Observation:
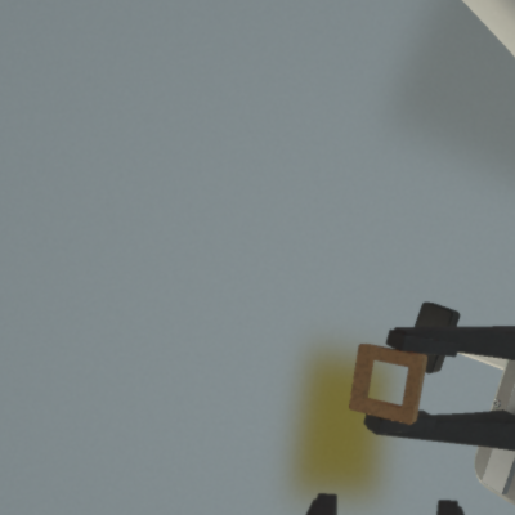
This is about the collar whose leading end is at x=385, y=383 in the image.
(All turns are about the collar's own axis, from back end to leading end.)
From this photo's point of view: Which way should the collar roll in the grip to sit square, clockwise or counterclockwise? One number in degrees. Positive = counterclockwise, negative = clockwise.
-7
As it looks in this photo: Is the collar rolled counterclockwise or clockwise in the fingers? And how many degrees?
Counterclockwise, 7°
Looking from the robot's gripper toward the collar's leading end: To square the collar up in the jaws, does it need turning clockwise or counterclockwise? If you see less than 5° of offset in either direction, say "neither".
Counterclockwise
